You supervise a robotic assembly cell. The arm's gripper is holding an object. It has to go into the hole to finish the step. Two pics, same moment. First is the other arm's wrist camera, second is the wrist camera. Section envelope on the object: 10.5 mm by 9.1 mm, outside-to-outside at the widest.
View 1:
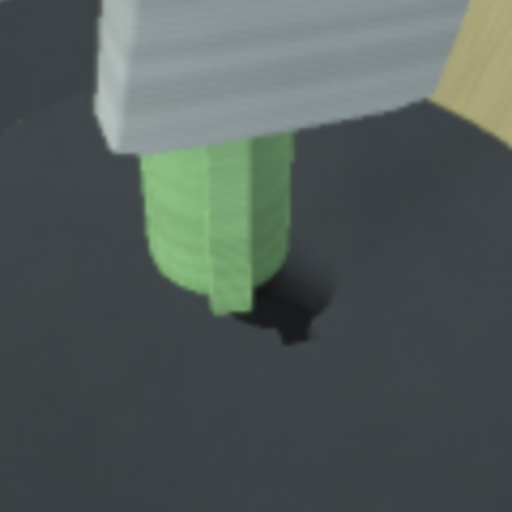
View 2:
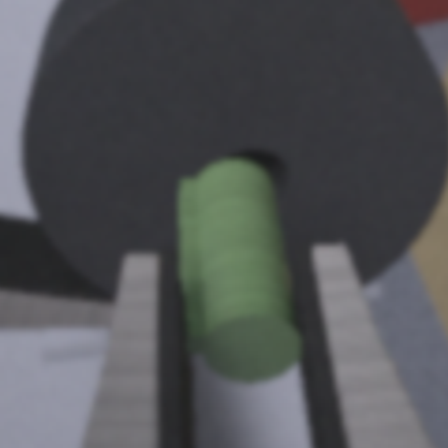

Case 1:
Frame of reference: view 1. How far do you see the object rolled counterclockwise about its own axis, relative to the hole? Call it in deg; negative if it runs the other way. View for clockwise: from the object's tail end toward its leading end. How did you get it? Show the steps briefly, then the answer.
Across its leading end, its midline runs from [149, 245] to [286, 232]
Matched to the hole, that would run from [151, 253] to [284, 224]
So it's rolled about 9° clockwise
Answer: -9
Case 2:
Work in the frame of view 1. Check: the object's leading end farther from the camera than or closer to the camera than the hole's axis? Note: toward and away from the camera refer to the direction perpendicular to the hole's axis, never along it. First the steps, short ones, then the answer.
View 1: leading end at [218, 239], hole at [273, 279]
View 2: leading end at [233, 193], hole at [253, 179]
Let g be the gap along the axis, d the offset away from view 1's camera, and s the offset to the right in view 1
s ≈ -3.8 mm
In view 1 it looks 2.5 mm out along the axis: 0.61 g + 0.79 d + 0.03 s = 2.5
In view 2 it looks -2.5 mm across the axis (right is positive): 0.89 d - 0.45 s = -2.5
Solving: g = 10.4 mm, d = -4.7 mm
Answer: Closer
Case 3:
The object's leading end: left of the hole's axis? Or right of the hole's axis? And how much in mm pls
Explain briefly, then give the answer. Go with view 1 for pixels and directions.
Leading end at [218, 239], hole at [273, 279]
Gap along the axis ≈ 10.4 mm
Pushed straight in, it lands at [221, 329]
Its miss has a component of 52.8 px left
Scale that way ≈ 13.82 px/mm
Offset = 52.8 / 13.82 = 3.8 mm
Answer: 3.8 mm left
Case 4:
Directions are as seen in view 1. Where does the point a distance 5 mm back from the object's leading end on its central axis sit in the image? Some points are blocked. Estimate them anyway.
[217, 189]
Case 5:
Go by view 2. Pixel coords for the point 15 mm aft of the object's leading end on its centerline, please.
[242, 273]
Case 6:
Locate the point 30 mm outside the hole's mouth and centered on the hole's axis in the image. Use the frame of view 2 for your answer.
[282, 339]
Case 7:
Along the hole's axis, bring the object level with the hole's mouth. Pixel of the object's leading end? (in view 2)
[226, 146]
